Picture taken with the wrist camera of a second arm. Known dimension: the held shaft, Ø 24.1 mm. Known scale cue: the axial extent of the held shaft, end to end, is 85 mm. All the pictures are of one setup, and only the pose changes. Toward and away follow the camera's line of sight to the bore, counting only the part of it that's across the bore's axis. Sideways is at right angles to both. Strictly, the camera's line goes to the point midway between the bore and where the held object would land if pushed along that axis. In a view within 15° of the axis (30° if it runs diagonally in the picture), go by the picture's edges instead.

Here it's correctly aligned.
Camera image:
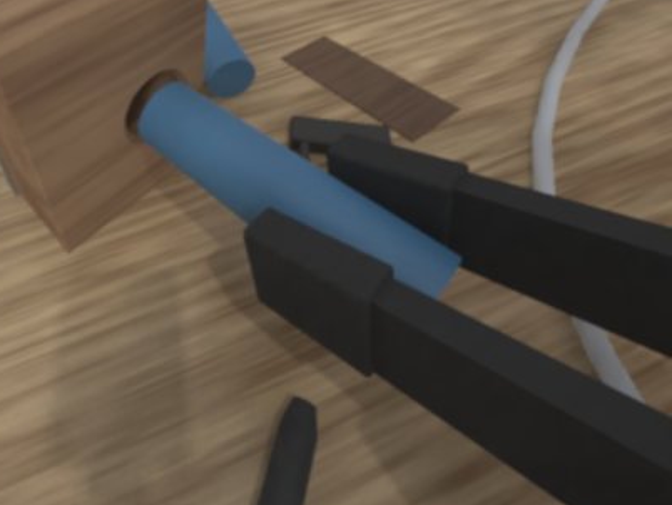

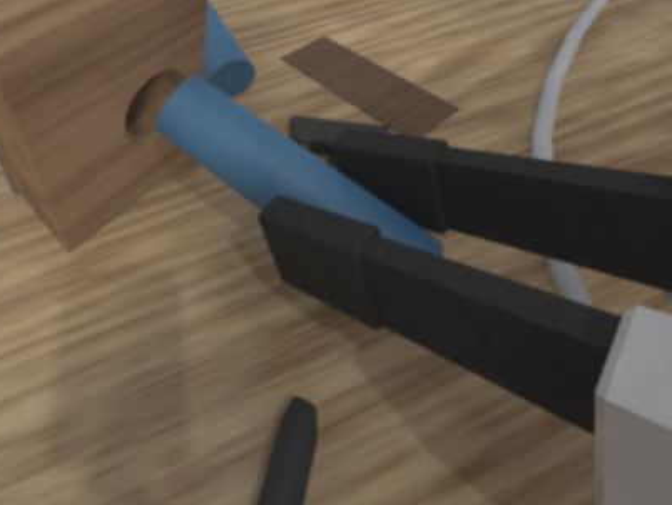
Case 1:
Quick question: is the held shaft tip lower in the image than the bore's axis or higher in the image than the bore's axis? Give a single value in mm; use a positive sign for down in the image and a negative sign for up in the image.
-5.2

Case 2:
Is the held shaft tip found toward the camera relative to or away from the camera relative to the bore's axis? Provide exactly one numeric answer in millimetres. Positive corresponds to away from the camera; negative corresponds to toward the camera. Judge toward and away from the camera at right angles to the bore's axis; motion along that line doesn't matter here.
+3.6

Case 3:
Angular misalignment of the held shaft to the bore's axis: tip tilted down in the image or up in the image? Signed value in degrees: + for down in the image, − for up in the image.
-1.4

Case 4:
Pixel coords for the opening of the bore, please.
(157, 107)

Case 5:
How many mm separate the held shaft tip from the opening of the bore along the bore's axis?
3.7 mm

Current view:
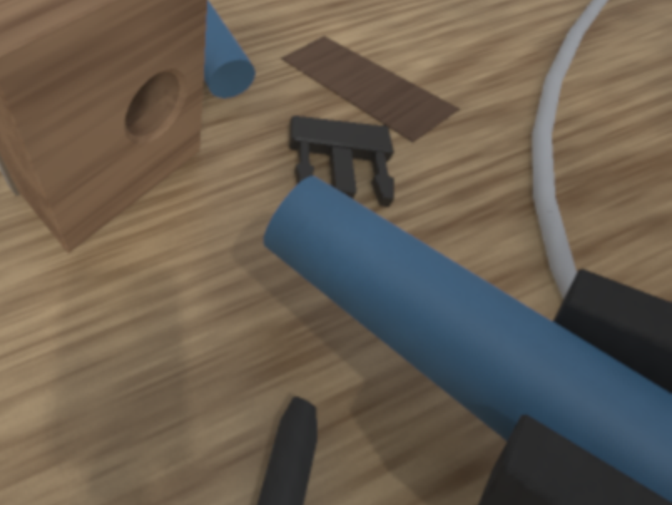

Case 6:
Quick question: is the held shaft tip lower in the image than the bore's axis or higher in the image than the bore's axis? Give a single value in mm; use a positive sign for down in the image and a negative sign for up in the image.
+2.1

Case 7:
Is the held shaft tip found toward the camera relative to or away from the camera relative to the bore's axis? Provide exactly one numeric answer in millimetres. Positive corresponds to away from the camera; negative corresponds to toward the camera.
+2.9

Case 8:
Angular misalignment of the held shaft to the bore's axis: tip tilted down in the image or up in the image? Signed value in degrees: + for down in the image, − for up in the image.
+0.9

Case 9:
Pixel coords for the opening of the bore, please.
(157, 107)

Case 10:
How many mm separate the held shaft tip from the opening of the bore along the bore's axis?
54.8 mm

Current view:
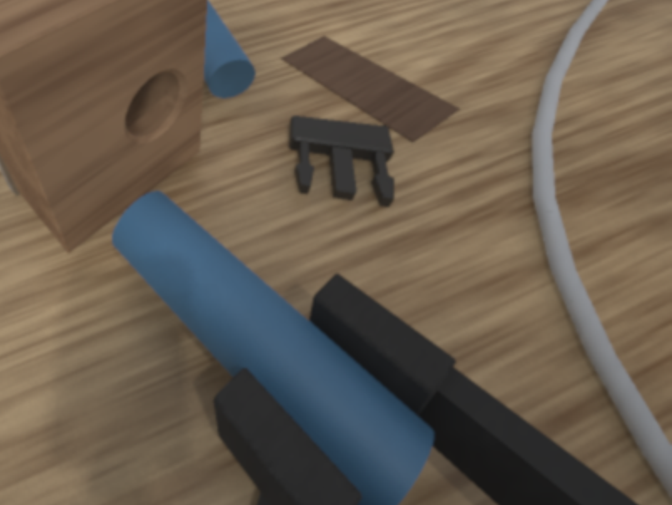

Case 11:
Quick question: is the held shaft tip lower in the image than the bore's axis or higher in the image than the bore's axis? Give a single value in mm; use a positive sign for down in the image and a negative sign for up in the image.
+33.3

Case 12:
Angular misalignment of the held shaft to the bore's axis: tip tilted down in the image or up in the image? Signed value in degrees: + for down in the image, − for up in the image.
0.0

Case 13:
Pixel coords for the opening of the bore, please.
(157, 107)

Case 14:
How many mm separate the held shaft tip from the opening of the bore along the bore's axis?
18.2 mm

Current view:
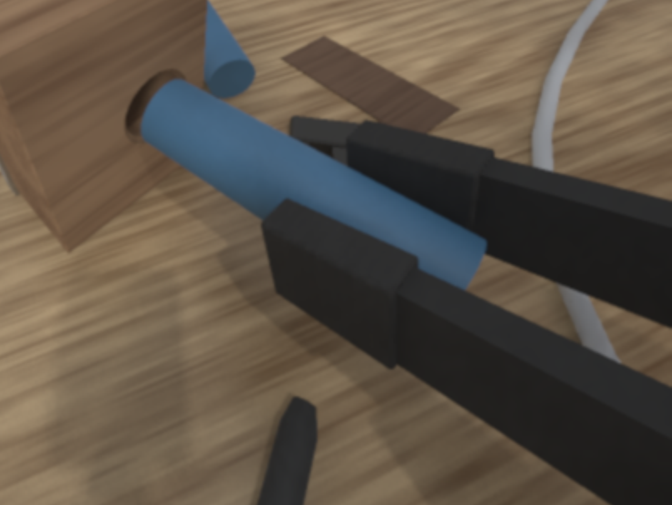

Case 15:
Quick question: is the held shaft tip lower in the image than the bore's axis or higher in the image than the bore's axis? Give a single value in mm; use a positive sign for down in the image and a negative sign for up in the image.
-0.5

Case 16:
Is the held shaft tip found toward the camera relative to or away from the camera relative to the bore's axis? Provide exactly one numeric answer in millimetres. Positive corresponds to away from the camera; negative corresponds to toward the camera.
-3.5

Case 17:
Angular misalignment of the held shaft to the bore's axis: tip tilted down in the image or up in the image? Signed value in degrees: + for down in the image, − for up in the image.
+3.7

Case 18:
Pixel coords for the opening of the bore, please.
(157, 107)

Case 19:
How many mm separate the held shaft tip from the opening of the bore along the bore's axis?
6.1 mm

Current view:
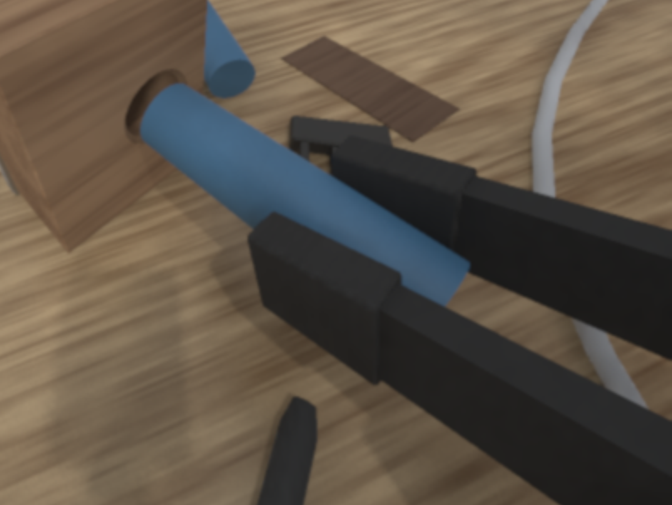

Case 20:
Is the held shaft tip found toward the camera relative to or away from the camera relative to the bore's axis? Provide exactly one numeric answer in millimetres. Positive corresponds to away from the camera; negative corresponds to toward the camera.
-0.7

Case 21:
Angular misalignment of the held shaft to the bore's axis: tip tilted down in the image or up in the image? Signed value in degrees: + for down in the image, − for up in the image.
0.0

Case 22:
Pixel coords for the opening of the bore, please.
(157, 107)

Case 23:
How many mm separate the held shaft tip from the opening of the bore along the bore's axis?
5.4 mm

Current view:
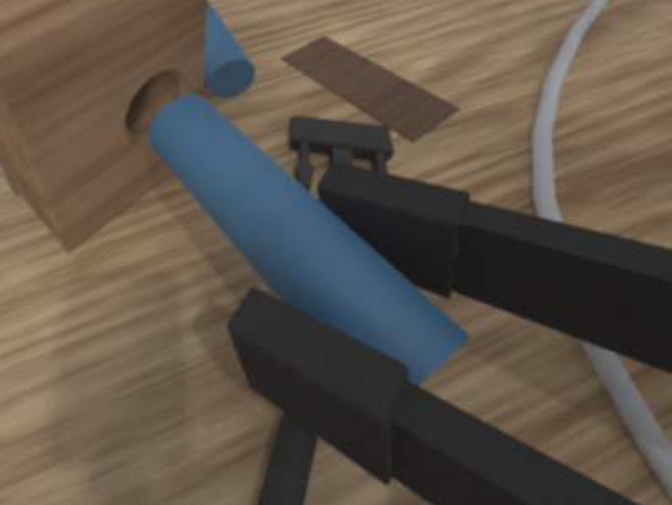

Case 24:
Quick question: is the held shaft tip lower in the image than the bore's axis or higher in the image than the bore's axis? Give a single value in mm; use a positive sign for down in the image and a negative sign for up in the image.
+0.3

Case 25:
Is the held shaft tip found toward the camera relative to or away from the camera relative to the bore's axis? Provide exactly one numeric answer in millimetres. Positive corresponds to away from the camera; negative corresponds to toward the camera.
-0.1

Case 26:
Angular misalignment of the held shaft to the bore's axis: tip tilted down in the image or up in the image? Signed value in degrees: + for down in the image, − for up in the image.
-8.4

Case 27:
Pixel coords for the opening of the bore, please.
(157, 107)

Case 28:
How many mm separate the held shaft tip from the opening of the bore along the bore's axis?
10.9 mm

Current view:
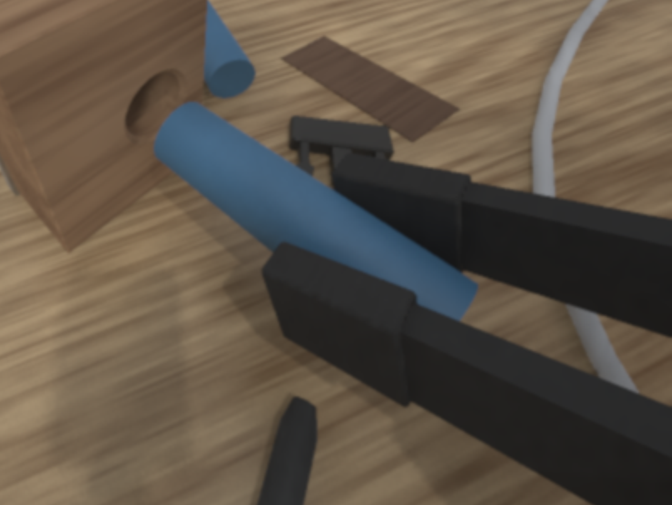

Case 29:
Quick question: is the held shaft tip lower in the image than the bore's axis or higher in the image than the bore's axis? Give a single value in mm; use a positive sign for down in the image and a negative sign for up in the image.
+2.4

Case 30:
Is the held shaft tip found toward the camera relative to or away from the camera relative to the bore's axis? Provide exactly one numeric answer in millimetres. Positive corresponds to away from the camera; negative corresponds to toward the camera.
+6.0

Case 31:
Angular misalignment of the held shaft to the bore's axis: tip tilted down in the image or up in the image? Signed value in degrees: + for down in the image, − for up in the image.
0.0

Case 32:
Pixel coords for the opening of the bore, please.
(157, 107)

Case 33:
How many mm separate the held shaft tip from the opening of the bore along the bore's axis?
9.4 mm
